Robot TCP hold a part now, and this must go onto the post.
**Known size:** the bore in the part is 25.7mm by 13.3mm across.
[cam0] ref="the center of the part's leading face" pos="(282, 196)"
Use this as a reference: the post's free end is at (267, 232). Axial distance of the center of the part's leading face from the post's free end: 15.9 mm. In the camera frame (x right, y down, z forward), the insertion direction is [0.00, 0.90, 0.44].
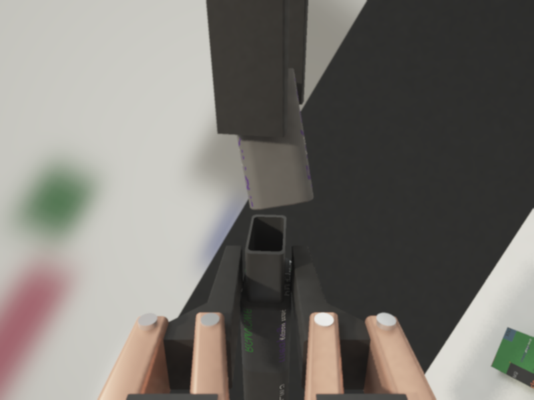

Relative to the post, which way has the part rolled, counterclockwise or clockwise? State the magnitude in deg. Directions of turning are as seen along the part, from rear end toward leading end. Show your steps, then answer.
Across its leading end, its midline runs from (253, 200) to (310, 191)
Matched to the post, that would run from (253, 200) to (311, 191)
So it's rolled about 2° counterclockwise
Answer: Counterclockwise, 2°
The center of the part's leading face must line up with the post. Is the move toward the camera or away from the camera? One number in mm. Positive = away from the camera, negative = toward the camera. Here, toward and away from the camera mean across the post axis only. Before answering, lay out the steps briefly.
Leading end at (282, 196), post at (267, 232)
Gap along the axis ≈ 15.9 mm
Pushed straight on, it lands at (281, 241)
Its miss has a component of 8.9 px toward the camera
Scale that way ≈ 1.65 px/mm
Offset = 8.9 / 1.65 = 5.4 mm
Answer: 5.4
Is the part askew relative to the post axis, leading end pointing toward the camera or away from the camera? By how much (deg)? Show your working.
Leading end at (282, 196)
10 mm back along its center line: (276, 162)
If it were straight, that would be at (282, 164)
The difference has a component of 3.2 px away from the camera
At about 1.23 px/mm, that's 3.2 / 1.23 = 2.6 mm
Its rear end leans asin(2.6 / 10) = 15° that way, so its leading end points toward the camera
Answer: Toward, 15°
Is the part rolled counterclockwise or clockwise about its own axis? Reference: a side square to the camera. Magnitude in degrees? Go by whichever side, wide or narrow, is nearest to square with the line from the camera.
Clockwise, 2°
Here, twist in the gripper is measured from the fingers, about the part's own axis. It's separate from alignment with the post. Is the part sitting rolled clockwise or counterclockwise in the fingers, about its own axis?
Counterclockwise
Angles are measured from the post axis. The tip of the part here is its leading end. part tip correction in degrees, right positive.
-10
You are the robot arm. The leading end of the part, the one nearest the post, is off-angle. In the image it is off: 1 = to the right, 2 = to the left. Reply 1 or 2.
1
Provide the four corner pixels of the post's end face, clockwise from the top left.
(252, 214), (286, 215), (284, 254), (244, 253)
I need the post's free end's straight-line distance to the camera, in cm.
12.1 cm
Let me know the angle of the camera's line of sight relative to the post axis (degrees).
59°
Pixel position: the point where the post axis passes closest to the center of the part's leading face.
(266, 188)
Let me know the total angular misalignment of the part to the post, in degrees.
18°
